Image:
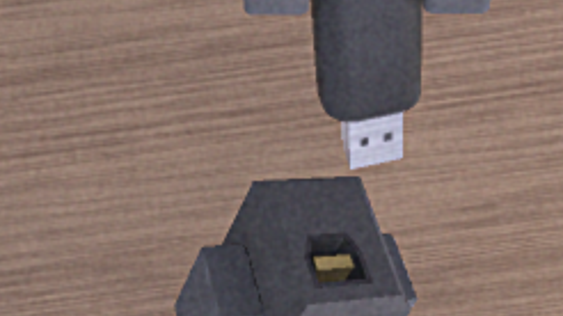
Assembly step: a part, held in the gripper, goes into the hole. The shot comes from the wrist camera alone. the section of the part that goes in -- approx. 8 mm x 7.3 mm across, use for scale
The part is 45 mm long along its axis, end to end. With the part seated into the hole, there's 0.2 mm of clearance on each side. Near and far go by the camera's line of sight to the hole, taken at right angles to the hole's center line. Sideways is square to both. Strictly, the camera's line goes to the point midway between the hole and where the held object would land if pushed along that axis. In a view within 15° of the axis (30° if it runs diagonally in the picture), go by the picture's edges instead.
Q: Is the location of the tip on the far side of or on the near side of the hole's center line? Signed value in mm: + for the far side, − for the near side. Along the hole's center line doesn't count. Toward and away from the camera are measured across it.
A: +4.7
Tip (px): (370, 146)
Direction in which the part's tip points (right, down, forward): [0.07, 0.75, 0.66]
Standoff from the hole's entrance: 21.0 mm
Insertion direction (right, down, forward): [-0.31, 0.70, 0.65]
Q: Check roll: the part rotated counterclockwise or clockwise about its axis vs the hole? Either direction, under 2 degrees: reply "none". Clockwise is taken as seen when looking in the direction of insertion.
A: Clockwise
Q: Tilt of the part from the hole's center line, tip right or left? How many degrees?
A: Right, 20 degrees
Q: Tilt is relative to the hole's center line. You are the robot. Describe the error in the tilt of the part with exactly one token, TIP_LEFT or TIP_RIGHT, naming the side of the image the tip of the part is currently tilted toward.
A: TIP_RIGHT
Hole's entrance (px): (335, 259)
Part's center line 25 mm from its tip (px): (366, 25)
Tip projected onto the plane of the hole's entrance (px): (324, 224)
